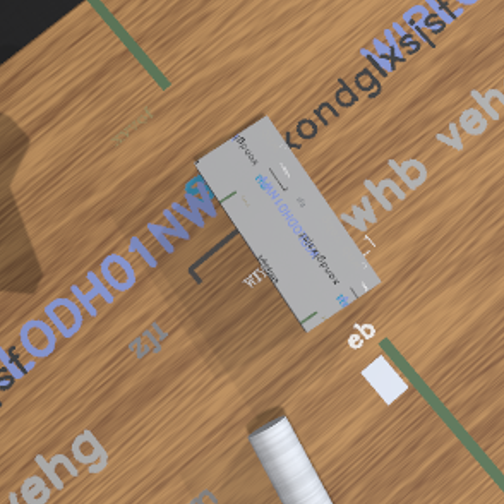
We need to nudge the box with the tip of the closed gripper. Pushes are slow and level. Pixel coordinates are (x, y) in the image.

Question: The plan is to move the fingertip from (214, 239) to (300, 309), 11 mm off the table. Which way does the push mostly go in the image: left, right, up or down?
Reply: right

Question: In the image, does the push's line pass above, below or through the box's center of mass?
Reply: Below it

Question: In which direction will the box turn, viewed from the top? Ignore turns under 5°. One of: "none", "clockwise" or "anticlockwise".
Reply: anticlockwise
